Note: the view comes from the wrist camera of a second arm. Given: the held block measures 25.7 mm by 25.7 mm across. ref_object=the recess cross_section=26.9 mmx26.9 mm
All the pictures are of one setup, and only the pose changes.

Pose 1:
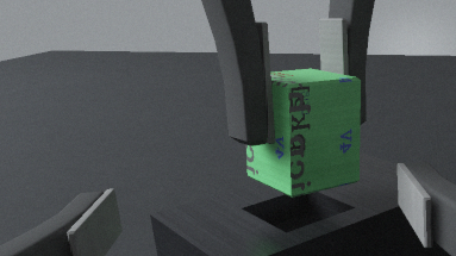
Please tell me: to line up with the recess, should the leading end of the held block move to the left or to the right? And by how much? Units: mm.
2 mm left

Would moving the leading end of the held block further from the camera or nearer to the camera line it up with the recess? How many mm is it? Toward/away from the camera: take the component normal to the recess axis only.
1 mm further

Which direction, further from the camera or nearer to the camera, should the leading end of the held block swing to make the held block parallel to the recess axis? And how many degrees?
2° further

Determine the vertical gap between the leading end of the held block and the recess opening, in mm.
10

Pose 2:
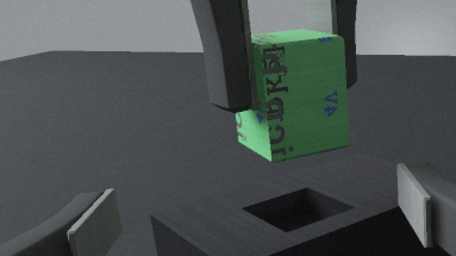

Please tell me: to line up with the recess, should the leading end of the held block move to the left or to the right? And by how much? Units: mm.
0 mm

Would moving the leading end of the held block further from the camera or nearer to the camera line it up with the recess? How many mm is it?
2 mm further

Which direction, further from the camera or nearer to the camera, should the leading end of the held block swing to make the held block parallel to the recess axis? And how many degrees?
0°

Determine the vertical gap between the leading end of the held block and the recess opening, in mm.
22

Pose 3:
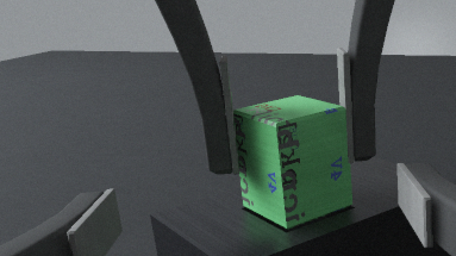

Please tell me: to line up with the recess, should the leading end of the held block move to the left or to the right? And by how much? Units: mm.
0 mm

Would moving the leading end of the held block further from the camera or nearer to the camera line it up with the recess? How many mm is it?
0 mm

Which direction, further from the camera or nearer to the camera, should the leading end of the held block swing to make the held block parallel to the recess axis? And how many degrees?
0°

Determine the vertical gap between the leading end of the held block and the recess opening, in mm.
0
